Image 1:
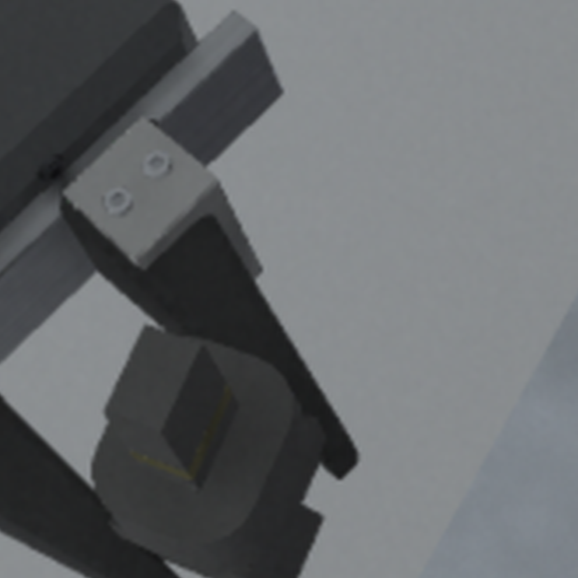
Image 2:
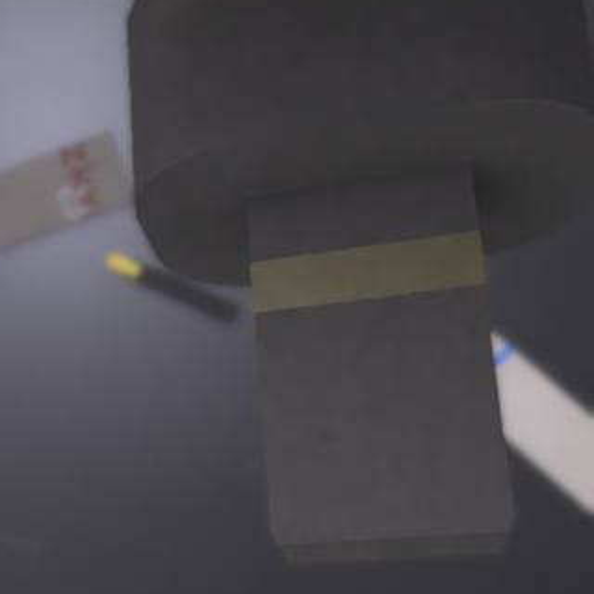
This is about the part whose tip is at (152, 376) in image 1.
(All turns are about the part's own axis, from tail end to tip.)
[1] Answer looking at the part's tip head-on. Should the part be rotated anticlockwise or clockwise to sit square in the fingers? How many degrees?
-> 22° clockwise

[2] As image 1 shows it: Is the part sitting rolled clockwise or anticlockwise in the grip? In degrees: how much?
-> 22° anticlockwise

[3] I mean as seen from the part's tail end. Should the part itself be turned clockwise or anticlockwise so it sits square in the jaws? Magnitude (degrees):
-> 22° anticlockwise

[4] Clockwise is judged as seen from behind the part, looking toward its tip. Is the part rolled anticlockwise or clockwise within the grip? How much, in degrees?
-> 22° clockwise

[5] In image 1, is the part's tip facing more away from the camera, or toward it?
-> Toward
